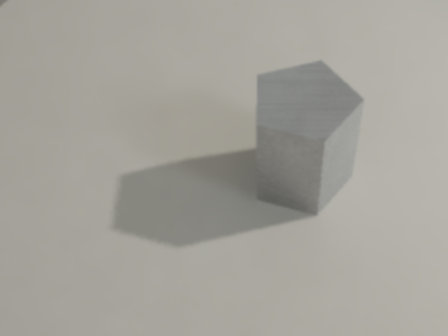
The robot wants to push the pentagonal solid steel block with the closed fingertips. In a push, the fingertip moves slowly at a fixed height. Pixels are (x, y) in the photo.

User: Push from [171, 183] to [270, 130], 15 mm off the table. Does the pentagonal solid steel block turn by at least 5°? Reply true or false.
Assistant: true
